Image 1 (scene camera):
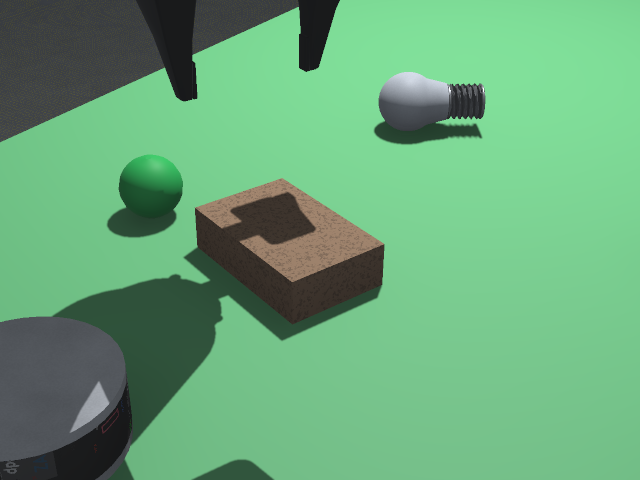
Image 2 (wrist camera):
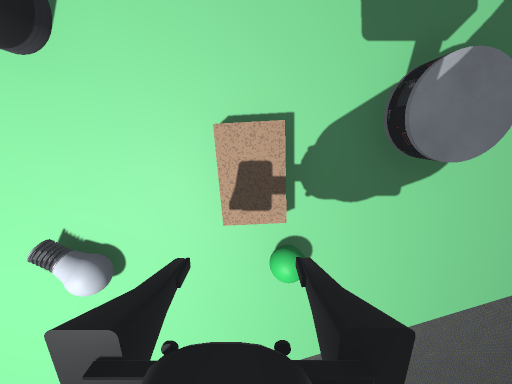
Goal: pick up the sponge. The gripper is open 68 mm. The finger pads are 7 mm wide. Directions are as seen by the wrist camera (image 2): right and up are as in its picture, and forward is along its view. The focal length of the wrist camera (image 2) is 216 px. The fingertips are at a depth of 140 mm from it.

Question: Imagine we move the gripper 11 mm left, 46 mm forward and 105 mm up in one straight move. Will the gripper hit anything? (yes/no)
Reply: yes

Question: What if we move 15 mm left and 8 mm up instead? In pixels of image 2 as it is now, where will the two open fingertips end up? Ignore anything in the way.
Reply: (167, 250) and (272, 249)

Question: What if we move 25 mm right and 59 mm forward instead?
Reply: (237, 241) and (311, 240)

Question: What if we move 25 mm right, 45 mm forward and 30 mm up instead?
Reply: (235, 210) and (314, 209)

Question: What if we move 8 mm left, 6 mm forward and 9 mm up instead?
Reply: (181, 246) and (282, 245)
